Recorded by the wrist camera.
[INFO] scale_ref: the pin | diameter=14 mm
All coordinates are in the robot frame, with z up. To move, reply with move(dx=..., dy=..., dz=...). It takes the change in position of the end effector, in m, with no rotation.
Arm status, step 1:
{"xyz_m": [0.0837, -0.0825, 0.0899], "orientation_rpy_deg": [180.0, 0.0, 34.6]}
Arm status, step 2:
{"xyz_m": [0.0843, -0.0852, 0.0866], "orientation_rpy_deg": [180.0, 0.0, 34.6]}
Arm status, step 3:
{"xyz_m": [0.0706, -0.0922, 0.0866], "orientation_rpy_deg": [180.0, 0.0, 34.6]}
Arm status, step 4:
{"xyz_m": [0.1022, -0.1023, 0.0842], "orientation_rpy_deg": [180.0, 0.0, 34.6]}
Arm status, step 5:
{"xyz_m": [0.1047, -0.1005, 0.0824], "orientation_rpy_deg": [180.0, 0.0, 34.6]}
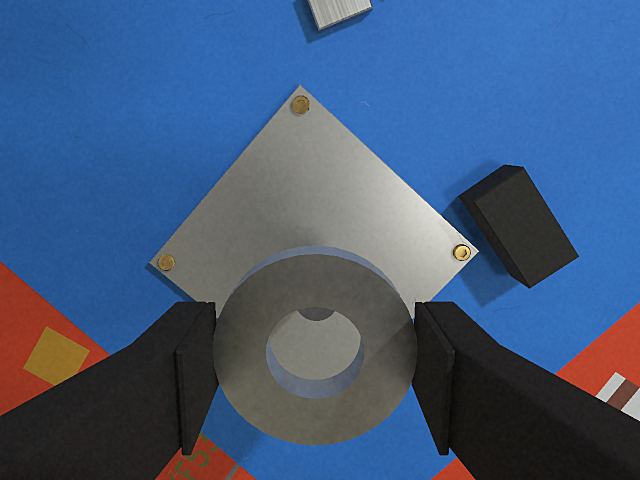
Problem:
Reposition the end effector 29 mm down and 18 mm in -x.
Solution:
move(dx=-0.0180, dy=0.0000, dz=-0.0290)
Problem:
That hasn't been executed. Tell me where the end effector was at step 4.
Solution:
[0.1022, -0.1023, 0.0842]
